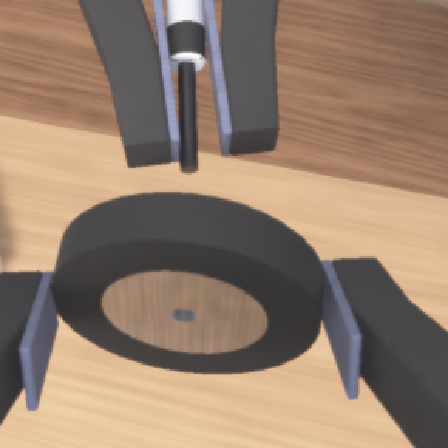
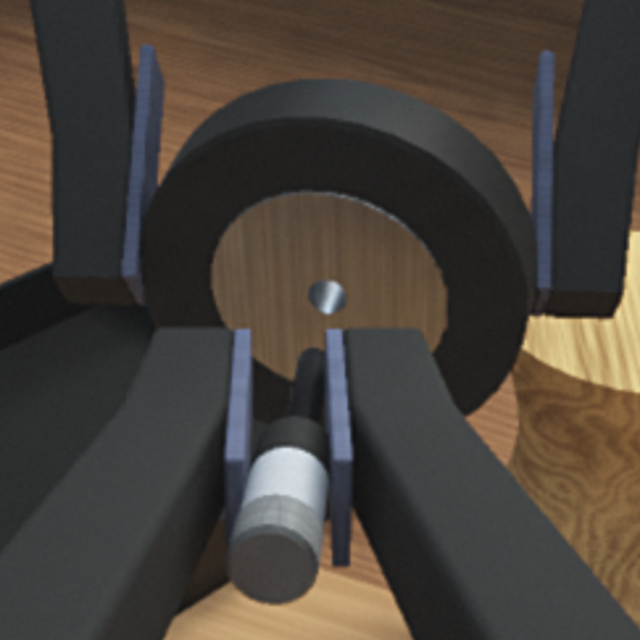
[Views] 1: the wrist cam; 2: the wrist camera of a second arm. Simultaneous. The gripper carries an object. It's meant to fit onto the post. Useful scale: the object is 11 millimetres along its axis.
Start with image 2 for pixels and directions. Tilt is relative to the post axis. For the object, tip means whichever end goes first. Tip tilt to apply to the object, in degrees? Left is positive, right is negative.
-6°

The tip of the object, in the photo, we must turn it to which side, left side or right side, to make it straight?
right

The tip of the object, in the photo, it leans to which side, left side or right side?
left

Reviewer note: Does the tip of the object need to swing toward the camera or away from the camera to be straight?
The tip needs to swing 16° toward the camera.

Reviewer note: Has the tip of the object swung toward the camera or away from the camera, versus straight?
The tip has swung 16° away from the camera.
